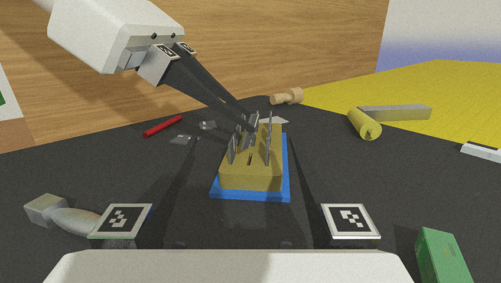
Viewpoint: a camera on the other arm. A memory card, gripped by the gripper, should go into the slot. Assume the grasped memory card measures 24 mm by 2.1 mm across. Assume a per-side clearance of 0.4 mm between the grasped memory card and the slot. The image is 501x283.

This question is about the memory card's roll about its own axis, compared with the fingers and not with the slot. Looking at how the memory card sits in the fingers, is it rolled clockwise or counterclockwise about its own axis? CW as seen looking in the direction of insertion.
Clockwise

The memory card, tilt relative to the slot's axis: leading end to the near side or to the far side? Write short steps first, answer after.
If it were straight, the memory card would be seen about 64° from end-on
It's seen about 77° from end-on
Its upper end leans 77 - 64 = 13° to the far side, so its leading end points to the near side
So: Near side

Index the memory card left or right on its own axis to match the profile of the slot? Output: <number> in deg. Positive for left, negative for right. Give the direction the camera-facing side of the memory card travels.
-14

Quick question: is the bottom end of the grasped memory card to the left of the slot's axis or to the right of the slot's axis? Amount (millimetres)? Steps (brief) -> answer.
Leading end at (245, 147), slot at (249, 158)
Gap along the axis ≈ 10.9 mm
Pushed straight in, it lands at (246, 158)
Its miss has a component of 3.9 px left
Scale that way ≈ 1.08 px/mm
Offset = 3.9 / 1.08 = 3.6 mm
So: Left, 3.6 mm

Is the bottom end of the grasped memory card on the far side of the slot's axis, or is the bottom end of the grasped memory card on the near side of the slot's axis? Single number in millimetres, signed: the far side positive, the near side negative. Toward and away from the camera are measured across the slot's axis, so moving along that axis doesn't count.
0.4
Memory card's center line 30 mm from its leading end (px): (255, 116)
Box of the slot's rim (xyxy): [246, 152, 252, 165]
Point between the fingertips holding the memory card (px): (255, 125)
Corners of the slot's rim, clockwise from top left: (249, 152), (252, 152), (249, 165), (246, 165)
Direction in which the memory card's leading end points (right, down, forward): [-0.29, 0.94, 0.19]
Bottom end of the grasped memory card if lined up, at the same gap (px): (249, 147)
